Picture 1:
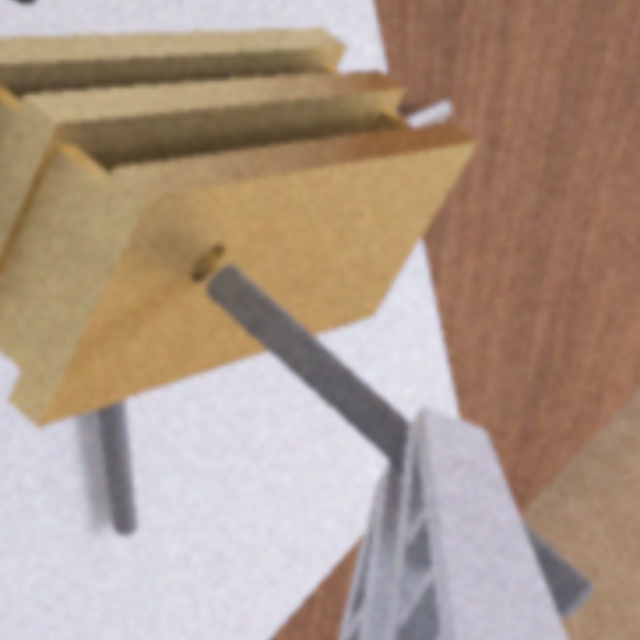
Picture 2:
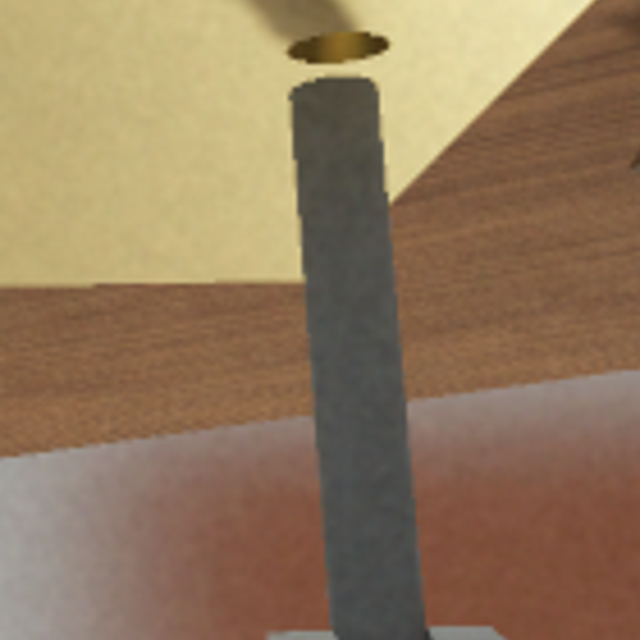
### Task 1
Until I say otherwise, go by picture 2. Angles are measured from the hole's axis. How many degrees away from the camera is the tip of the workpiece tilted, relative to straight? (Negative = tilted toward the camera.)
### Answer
5°

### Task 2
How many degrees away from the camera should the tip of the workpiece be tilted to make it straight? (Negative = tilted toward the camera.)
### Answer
-5°
